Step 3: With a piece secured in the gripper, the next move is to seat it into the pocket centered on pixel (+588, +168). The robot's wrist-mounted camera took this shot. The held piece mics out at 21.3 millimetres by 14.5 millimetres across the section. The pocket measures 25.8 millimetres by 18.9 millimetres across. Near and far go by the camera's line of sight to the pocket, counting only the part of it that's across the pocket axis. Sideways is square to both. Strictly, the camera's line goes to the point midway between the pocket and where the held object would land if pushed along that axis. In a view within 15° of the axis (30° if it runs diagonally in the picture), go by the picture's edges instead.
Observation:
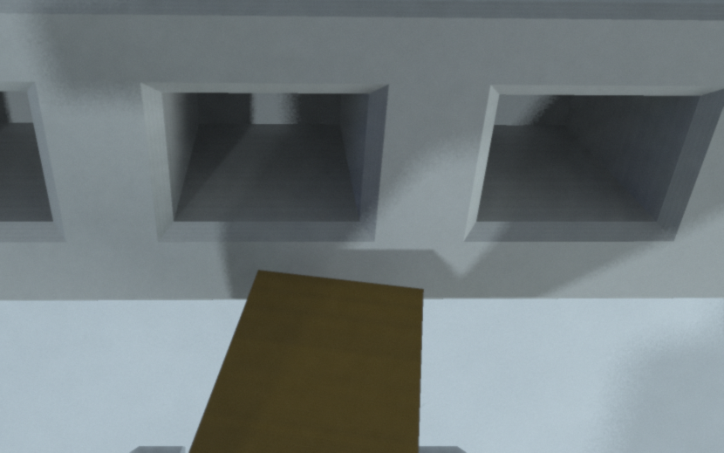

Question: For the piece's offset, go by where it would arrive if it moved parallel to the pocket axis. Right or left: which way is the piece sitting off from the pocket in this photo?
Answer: left
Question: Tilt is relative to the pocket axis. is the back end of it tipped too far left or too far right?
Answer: left
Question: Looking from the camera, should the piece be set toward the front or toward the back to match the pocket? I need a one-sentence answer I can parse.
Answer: It should be set toward the front.
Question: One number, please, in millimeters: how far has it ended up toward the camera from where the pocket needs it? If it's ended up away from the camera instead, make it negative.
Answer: -2.4 mm
